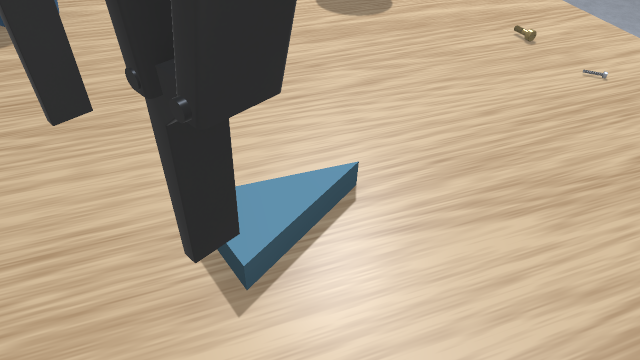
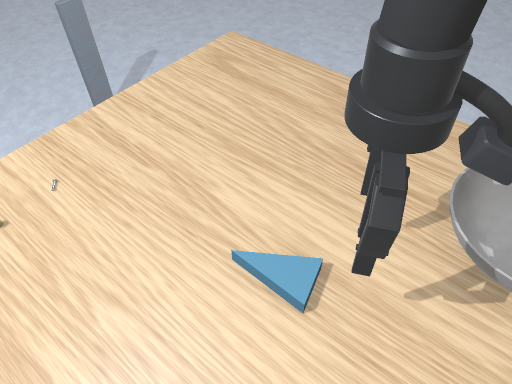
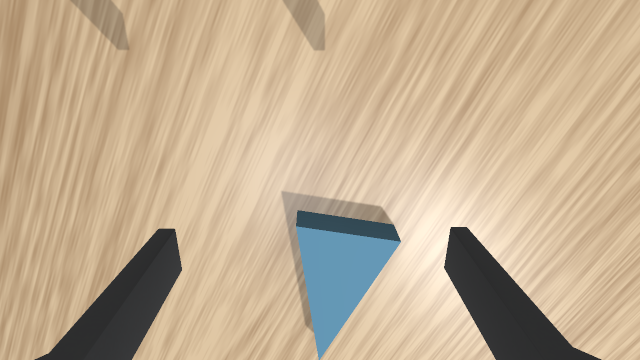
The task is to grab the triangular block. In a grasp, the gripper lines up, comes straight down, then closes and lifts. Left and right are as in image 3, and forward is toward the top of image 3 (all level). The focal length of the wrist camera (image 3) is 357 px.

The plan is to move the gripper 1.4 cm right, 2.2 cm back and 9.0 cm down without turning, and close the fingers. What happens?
The fingers miss it, and close on air.

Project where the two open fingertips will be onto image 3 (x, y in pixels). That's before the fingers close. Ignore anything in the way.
(263, 195) and (411, 194)
